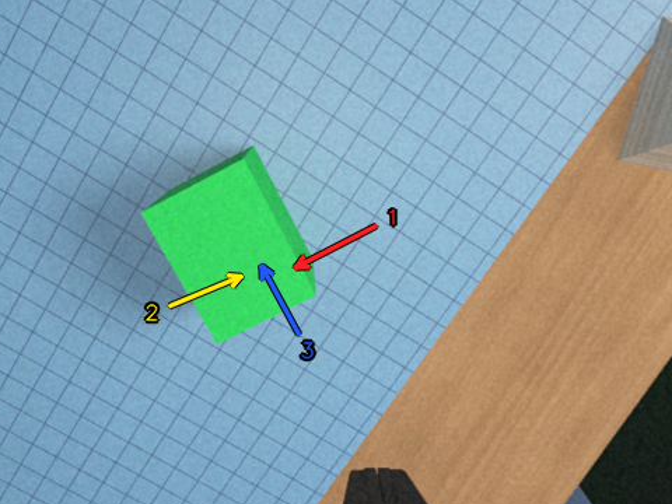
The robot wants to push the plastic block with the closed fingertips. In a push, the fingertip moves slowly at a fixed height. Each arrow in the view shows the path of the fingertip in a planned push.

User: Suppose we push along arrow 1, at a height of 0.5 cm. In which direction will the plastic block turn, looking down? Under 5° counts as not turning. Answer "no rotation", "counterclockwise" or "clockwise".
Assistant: clockwise
